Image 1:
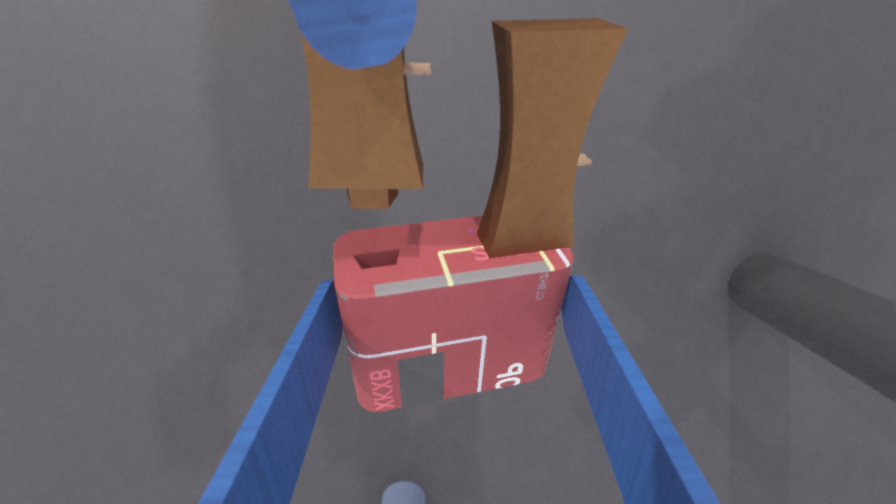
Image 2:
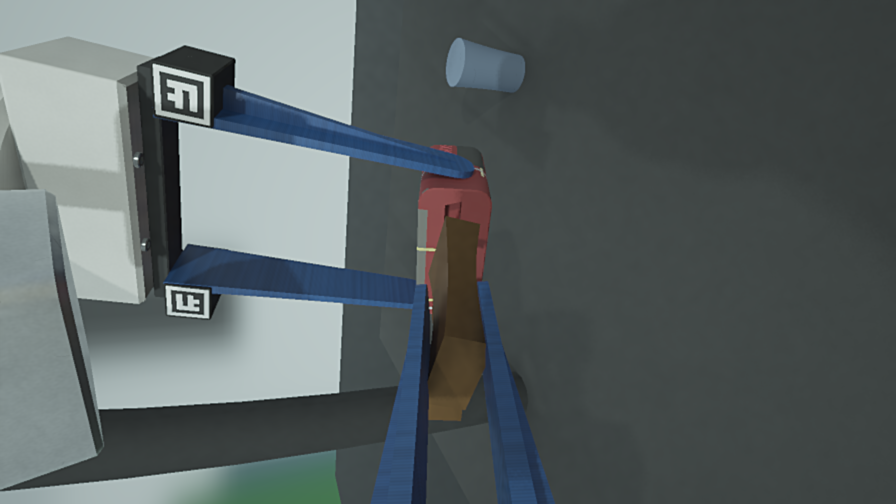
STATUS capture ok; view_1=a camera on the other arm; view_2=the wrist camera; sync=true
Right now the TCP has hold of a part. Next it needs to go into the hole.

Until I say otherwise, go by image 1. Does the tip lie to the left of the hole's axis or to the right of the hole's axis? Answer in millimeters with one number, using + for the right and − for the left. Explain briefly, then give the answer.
Tip at (371, 202), hole at (377, 259)
Gap along the axis ≈ 17.6 mm
Pushed straight in, it lands at (377, 259)
Its miss has a component of 0.0 px to the right
Scale that way ≈ 3.81 px/mm
Offset = 0.0 / 3.81 = 0.0 mm
Final answer: 0.0

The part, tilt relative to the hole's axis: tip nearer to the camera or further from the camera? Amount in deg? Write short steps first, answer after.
If it were straight, the part would be seen about 59° from end-on
It's seen about 59° from end-on
Its tail end leans 59 - 59 = 0°
Final answer: 0 deg

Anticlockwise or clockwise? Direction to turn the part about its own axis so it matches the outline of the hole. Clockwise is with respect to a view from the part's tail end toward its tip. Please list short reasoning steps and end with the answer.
Across its tip, its midline runs from (347, 202) to (395, 202)
Matched to the hole, that would run from (347, 204) to (395, 200)
So it's rolled about 11° clockwise
Final answer: Anticlockwise
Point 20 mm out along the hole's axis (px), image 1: (370, 193)
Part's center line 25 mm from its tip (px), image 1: (361, 97)
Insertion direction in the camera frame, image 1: [-0.02, 0.79, 0.61]
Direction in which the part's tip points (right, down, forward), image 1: [-0.03, 0.79, 0.61]
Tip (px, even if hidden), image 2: (453, 238)
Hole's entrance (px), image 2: (452, 215)
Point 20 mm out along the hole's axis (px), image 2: (453, 242)
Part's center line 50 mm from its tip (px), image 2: (454, 339)
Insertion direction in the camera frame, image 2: [0.00, -0.55, 0.83]
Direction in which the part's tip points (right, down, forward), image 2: [0.00, -0.56, 0.83]
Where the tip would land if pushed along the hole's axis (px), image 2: (452, 215)

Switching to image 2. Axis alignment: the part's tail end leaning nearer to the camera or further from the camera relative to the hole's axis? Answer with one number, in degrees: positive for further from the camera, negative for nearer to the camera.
1
